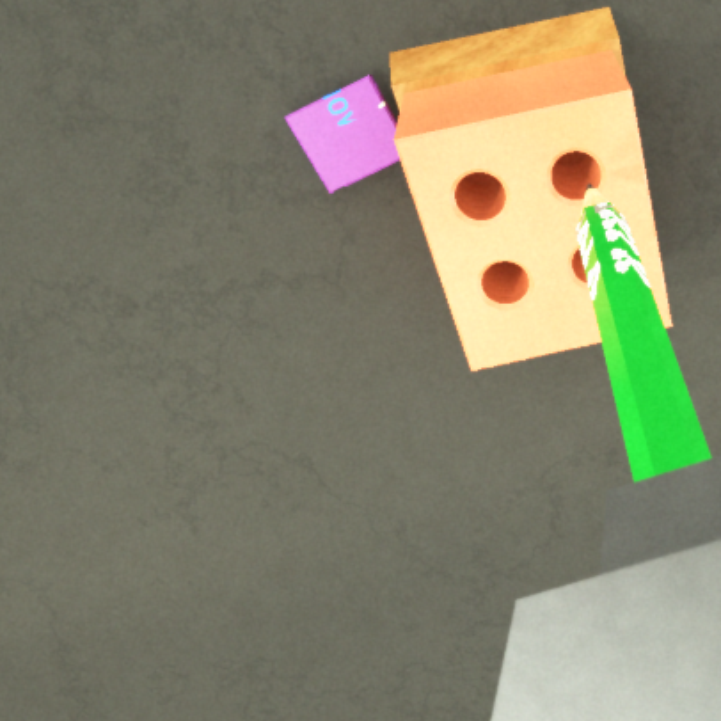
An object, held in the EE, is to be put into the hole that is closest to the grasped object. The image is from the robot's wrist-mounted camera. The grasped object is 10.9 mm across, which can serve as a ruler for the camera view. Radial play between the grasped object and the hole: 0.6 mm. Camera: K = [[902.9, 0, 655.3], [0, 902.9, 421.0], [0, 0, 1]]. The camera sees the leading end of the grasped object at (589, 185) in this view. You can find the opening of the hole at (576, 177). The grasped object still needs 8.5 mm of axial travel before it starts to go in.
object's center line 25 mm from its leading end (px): (601, 227)
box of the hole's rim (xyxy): [551, 152, 601, 201]
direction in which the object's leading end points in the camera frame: [-0.16, -0.56, 0.81]
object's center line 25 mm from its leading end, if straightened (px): (601, 228)
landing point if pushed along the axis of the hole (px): (585, 173)
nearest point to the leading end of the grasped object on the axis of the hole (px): (579, 190)

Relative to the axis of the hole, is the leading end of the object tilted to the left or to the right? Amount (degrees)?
0°

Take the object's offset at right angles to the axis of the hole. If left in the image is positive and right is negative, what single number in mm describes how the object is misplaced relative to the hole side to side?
-2 mm

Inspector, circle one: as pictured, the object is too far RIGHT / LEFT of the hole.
Right
